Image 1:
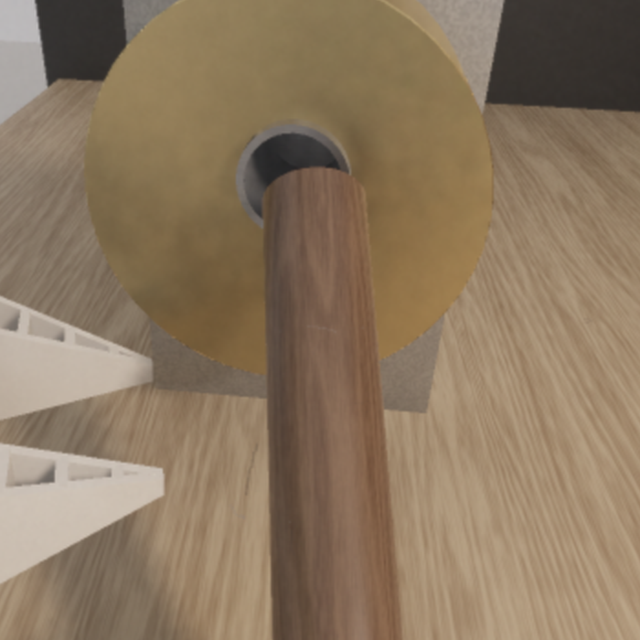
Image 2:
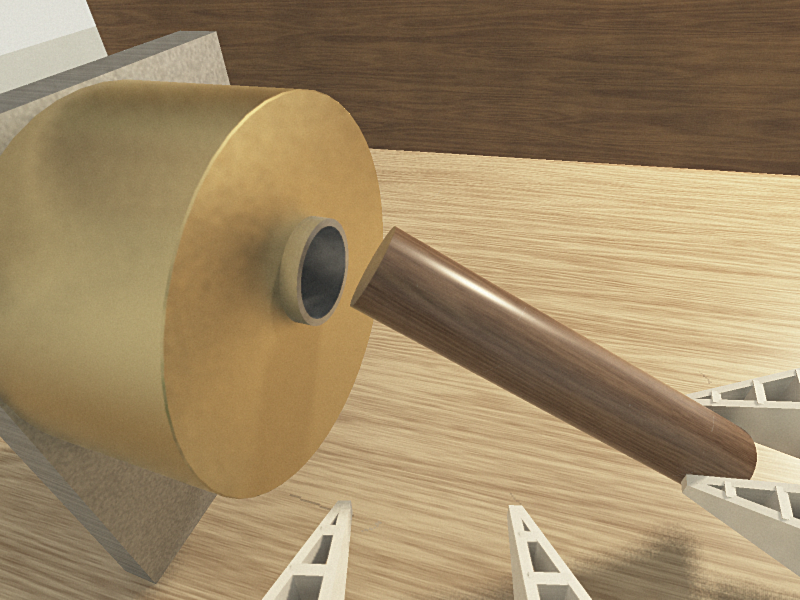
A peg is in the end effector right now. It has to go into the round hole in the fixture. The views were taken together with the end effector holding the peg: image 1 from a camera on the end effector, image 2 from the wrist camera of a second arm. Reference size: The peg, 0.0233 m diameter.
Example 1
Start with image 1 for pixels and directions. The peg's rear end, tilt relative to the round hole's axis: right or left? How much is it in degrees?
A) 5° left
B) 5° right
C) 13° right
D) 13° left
C

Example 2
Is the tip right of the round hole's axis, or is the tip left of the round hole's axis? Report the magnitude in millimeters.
Right, 6 mm

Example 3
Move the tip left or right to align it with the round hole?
Left

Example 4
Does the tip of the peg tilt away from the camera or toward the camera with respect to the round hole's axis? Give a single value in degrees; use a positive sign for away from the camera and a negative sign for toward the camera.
-31

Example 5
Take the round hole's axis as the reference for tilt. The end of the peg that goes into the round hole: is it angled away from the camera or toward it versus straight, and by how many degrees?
Toward the camera, 31°
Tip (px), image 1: (314, 201)
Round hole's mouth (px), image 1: (292, 184)
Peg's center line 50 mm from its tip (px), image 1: (325, 408)
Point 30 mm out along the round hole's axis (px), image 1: (278, 233)
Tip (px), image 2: (372, 266)
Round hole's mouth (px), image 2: (325, 272)
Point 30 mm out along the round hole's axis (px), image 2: (439, 293)
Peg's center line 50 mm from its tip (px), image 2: (532, 355)
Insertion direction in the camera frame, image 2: [-0.94, -0.18, 0.30]
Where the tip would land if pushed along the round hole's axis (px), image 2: (335, 260)
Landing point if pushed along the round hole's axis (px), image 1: (317, 185)

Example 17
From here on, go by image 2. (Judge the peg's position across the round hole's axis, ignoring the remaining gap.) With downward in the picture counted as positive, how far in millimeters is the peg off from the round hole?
-4 mm

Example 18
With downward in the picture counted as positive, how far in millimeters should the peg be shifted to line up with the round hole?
+4 mm
